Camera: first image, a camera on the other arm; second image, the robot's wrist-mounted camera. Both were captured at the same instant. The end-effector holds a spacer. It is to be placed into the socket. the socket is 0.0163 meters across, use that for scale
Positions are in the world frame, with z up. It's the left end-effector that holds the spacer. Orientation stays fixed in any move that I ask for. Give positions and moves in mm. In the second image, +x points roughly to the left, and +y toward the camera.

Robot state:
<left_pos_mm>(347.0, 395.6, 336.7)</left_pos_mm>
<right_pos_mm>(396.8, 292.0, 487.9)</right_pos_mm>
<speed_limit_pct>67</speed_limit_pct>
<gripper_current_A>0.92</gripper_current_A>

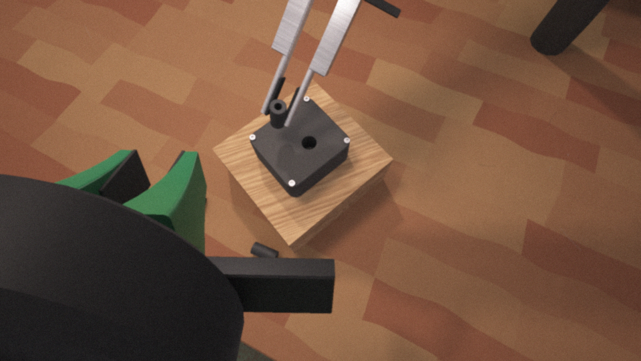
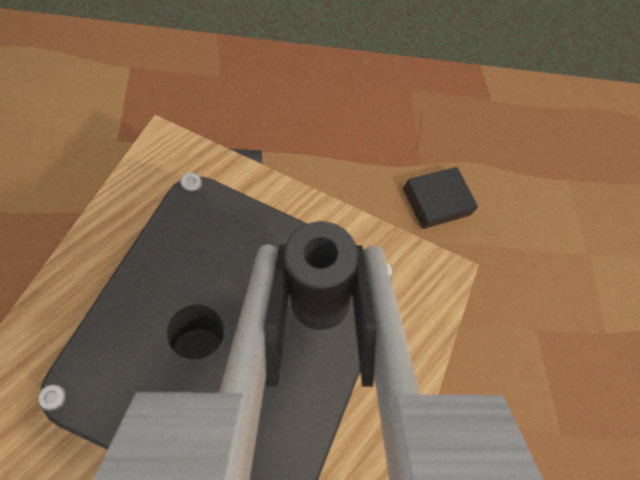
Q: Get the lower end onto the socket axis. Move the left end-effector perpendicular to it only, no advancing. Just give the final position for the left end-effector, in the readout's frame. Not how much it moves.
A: (379.1, 402.7, 336.7)
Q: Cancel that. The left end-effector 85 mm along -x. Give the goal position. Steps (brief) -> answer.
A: Now at (347.0, 395.6, 336.7)
Move by (-85.0, 0.0, 0.0)
x: 347.0 - 85.0 = 262.0
y: 395.6 + 0.0 = 395.6
z: 336.7 + 0.0 = 336.7
So: (262.0, 395.6, 336.7)
